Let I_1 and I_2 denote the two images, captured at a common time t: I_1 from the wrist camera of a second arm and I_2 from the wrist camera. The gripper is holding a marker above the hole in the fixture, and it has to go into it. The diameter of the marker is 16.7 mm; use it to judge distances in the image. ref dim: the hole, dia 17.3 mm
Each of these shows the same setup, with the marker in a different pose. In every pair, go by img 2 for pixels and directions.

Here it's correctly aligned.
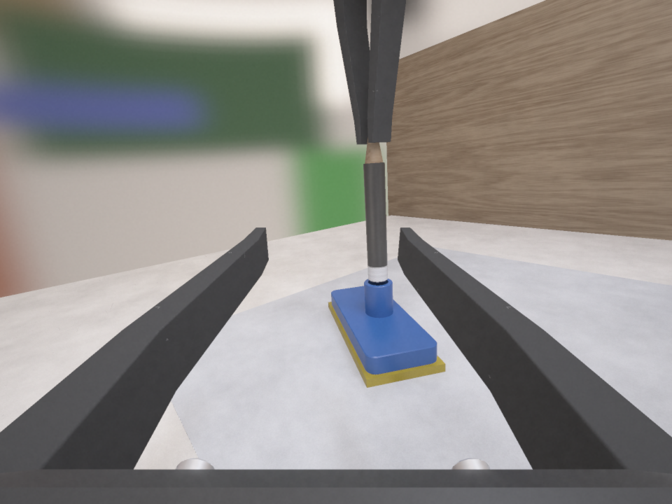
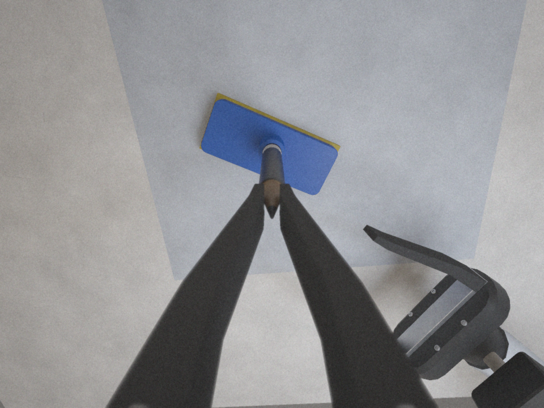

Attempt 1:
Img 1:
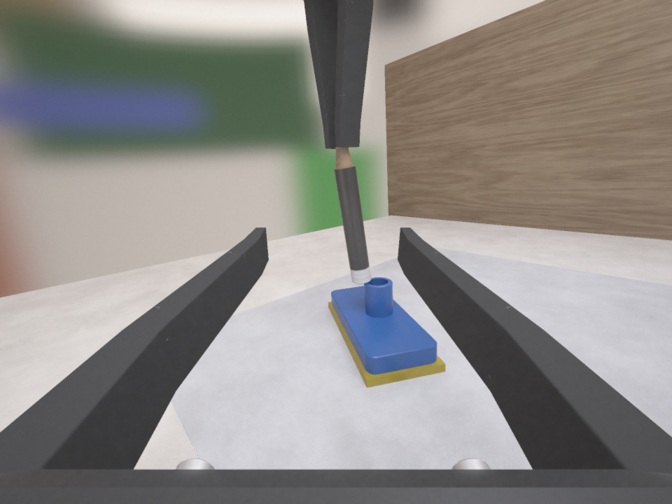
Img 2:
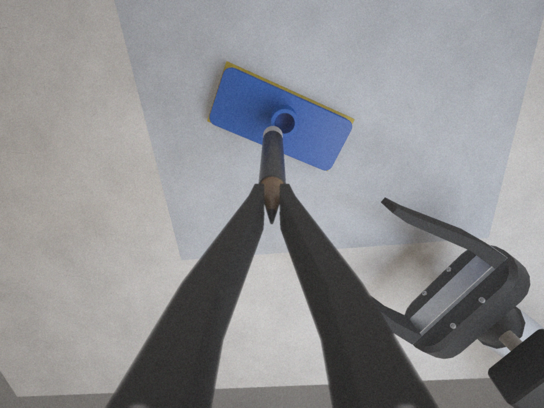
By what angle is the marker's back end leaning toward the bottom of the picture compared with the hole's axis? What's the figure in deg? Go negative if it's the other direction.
6
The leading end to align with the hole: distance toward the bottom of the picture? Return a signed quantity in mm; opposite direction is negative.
-9.8
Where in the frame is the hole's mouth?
(284, 123)
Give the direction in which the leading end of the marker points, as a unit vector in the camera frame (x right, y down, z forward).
[0.01, -0.52, 0.85]

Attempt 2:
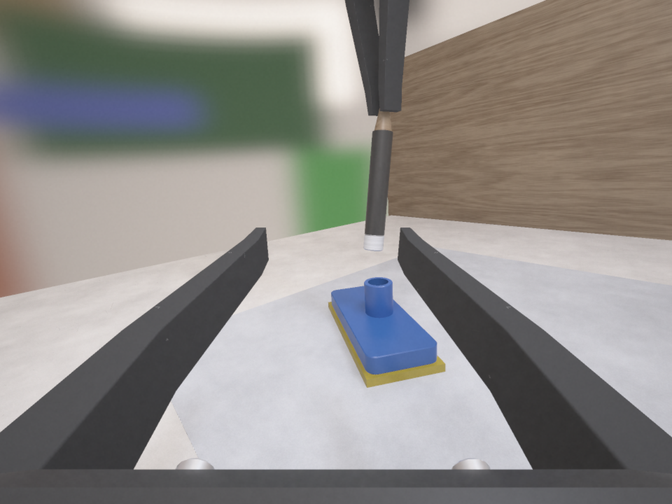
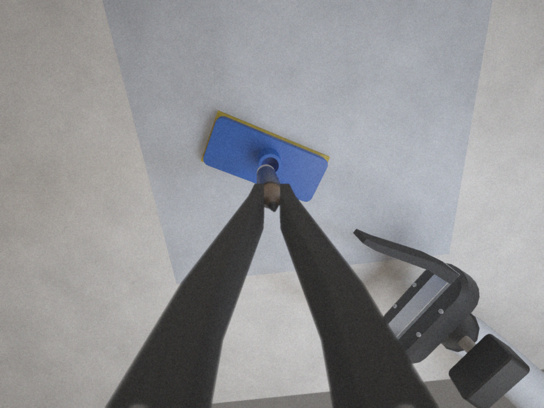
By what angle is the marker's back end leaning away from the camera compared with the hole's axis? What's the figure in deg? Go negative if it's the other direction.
-10
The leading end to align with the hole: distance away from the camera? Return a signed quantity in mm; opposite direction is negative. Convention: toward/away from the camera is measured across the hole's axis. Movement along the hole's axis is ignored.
1.4
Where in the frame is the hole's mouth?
(270, 165)
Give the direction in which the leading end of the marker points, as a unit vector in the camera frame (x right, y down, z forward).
[-0.05, -0.23, 0.97]

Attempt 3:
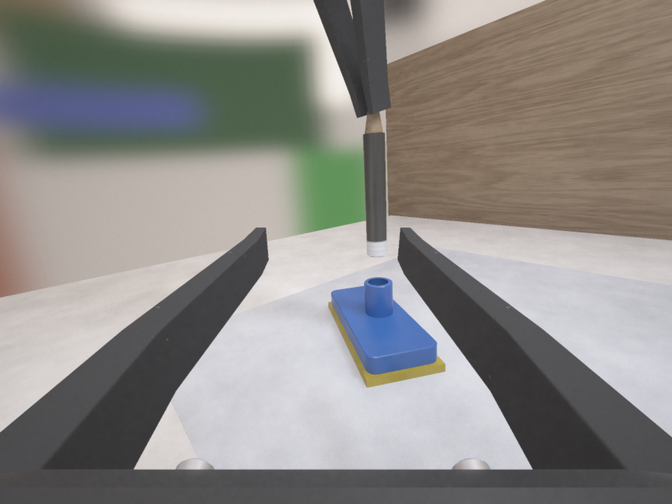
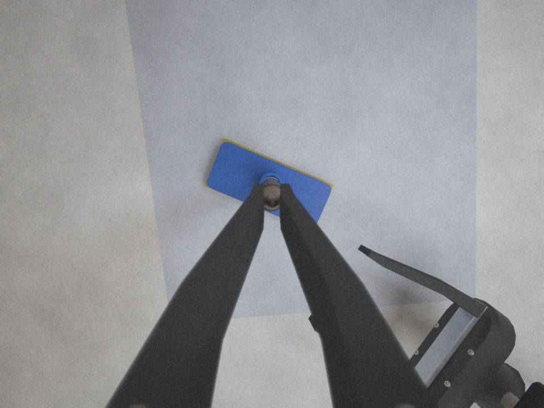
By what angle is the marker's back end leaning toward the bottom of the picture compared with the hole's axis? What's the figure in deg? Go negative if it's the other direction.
0
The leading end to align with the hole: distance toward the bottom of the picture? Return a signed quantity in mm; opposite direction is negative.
0.1
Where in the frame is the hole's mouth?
(271, 184)
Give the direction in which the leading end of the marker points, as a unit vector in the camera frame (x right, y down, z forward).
[-0.01, -0.13, 0.99]
